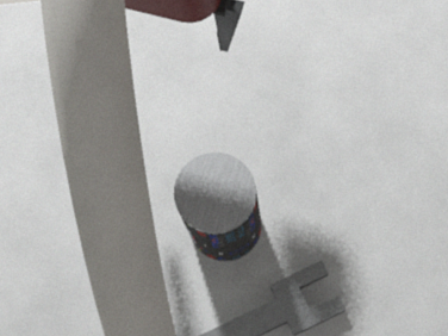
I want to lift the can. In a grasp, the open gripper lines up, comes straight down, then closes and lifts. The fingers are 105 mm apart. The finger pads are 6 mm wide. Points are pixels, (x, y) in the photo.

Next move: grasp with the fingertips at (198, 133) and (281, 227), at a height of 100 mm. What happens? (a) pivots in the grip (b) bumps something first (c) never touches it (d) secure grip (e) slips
e
